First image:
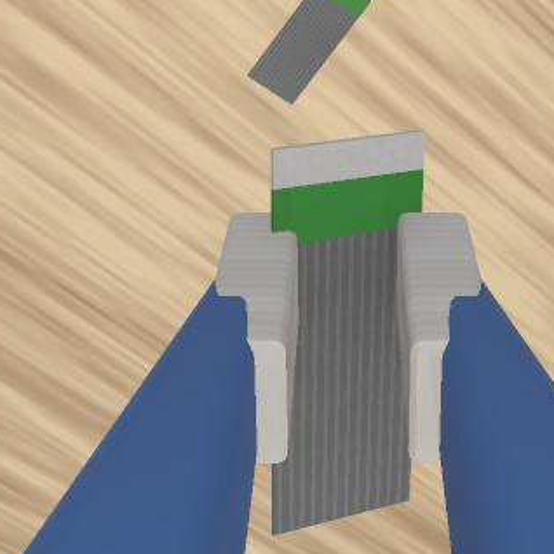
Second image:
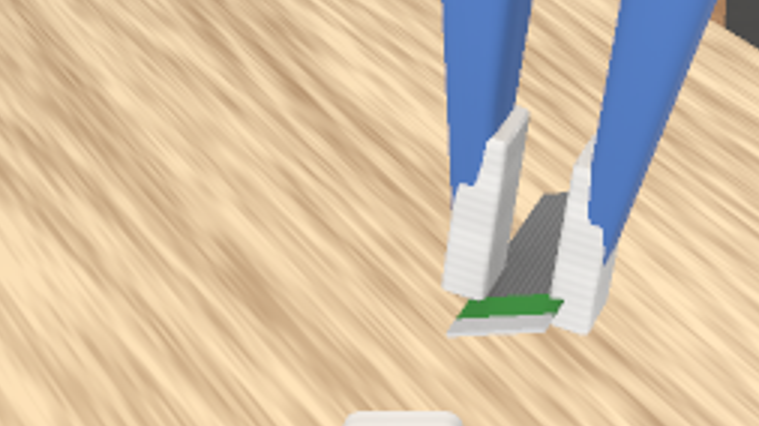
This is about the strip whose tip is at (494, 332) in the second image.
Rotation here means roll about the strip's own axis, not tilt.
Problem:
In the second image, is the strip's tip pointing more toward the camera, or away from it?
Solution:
Toward
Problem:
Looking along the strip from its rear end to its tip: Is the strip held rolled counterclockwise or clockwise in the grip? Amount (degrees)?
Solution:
Clockwise, 25°
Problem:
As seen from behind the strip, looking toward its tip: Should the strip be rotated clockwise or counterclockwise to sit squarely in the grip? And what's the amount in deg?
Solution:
Counterclockwise, 25°
